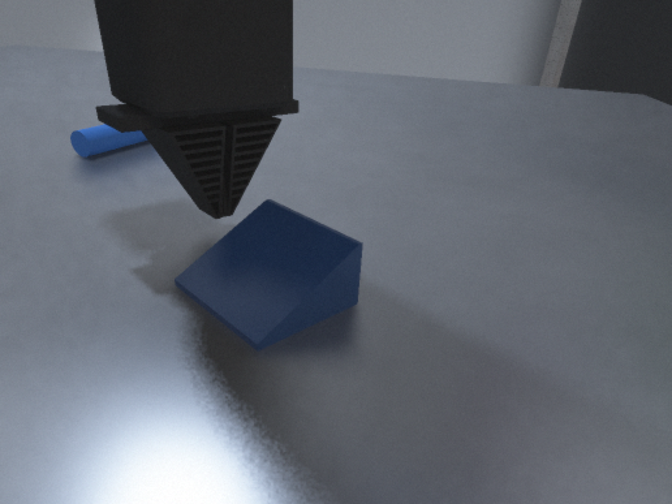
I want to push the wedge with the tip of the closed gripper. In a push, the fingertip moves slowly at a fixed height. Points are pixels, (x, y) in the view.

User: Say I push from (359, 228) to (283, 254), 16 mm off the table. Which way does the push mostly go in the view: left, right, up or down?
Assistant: left

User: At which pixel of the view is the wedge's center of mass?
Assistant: (277, 269)

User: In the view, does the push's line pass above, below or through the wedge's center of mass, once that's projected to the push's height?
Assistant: Through it

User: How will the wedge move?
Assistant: It slides along with almost no turn.
